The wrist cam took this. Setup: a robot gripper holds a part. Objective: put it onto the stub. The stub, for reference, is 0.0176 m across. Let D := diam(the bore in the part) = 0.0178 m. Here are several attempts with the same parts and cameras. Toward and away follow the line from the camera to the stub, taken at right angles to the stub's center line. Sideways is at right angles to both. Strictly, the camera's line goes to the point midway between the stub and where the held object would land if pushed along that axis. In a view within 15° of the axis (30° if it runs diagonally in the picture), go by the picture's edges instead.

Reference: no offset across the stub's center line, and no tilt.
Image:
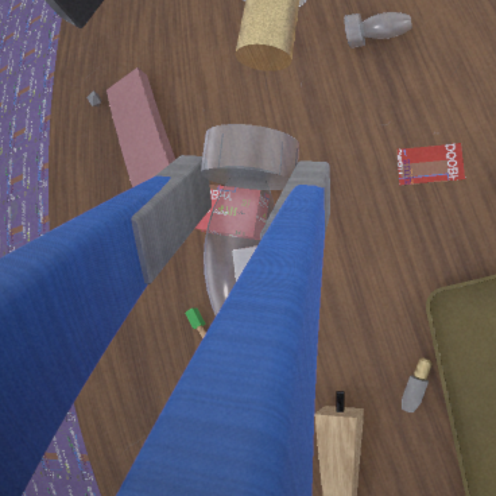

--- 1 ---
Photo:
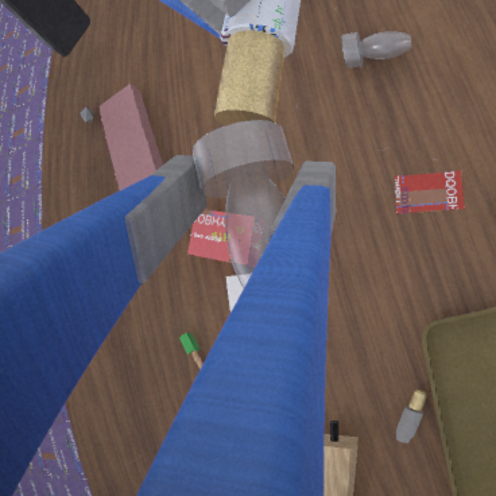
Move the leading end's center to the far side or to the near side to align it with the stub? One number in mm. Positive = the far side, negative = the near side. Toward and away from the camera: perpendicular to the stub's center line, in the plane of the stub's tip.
-4
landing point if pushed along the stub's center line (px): (240, 125)

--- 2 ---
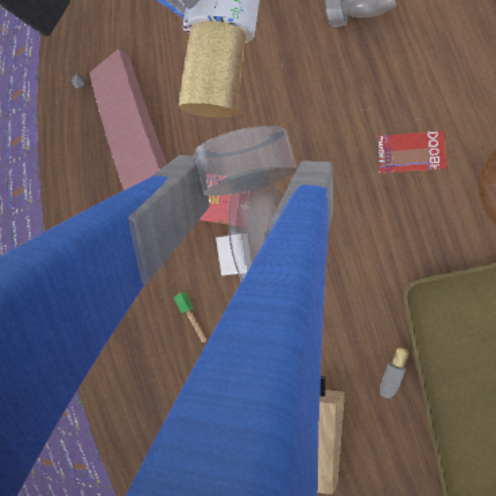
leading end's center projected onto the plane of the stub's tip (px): (243, 112)

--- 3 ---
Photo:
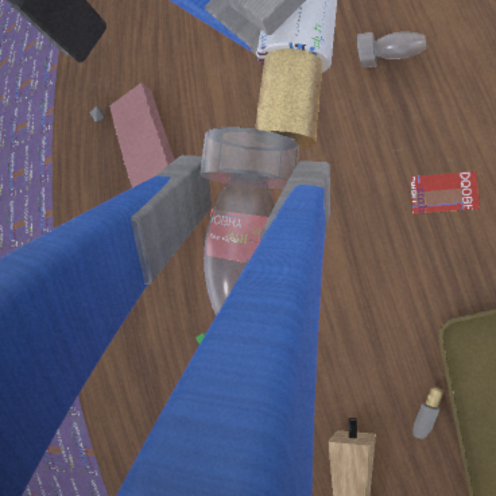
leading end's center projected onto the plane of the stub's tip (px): (252, 138)

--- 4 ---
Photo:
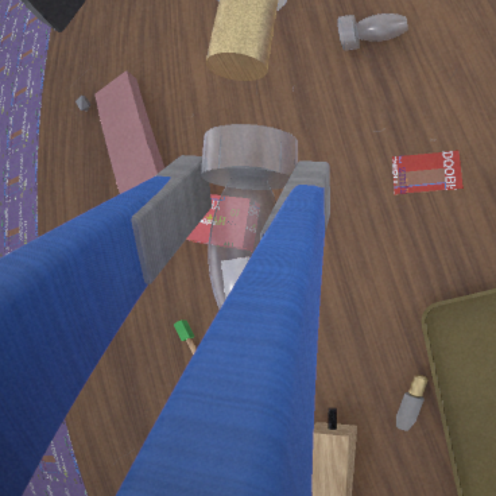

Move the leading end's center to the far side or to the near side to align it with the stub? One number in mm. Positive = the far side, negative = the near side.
-10
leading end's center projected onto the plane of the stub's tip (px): (258, 85)

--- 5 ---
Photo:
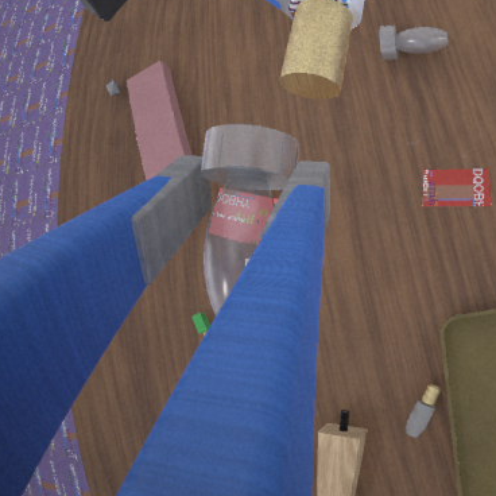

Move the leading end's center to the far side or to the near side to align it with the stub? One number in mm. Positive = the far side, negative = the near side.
-9
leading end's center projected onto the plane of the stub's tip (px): (263, 88)

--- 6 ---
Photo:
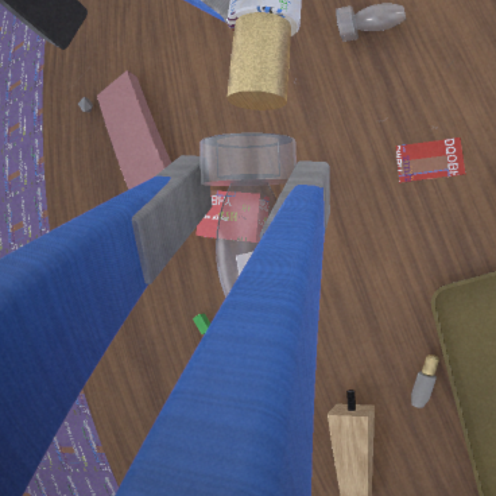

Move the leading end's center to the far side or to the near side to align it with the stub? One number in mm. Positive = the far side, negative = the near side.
0
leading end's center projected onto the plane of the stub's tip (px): (250, 100)

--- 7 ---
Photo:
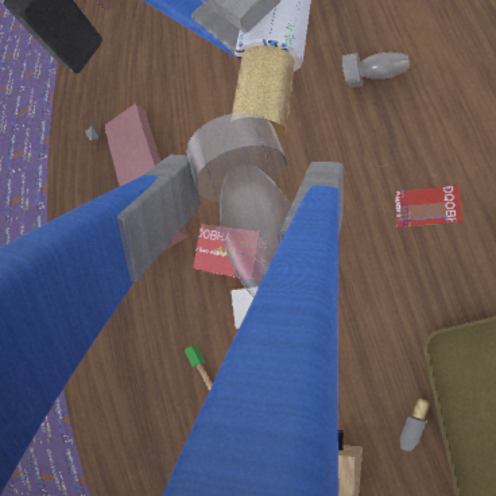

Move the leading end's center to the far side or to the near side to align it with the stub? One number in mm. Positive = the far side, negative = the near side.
2
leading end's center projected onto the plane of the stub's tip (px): (234, 122)
